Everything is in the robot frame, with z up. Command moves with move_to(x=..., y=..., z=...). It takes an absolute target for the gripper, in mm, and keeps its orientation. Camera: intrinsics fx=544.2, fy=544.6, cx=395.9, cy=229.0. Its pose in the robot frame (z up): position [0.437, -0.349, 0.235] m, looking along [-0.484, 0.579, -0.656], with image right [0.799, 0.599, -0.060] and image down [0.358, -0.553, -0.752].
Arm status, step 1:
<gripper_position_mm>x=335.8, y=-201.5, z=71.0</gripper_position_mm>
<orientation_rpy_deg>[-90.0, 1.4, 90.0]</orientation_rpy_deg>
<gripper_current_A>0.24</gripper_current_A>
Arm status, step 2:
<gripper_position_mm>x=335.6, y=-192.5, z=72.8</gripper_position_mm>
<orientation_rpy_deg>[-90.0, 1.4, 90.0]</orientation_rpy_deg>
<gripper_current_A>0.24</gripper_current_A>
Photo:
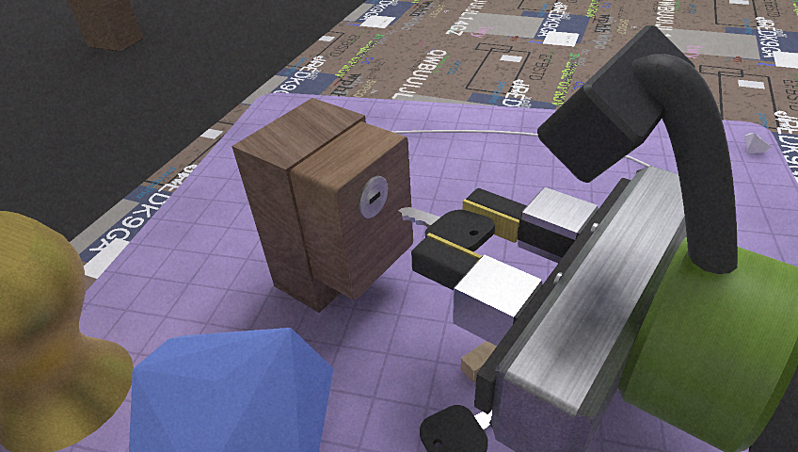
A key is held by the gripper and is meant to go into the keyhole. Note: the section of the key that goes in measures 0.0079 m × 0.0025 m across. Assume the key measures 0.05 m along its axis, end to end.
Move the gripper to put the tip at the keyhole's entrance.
move_to(x=328.4, y=-201.7, z=84.4)

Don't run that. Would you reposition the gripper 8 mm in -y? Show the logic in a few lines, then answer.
Now at x=335.6, y=-192.5, z=72.8
Move by x=0.0, y=-8.0, z=0.0
x: 335.6 + 0.0 = 335.6
y: -192.5 - 8.0 = -200.5
z: 72.8 + 0.0 = 72.8
=> move_to(x=335.6, y=-200.5, z=72.8)
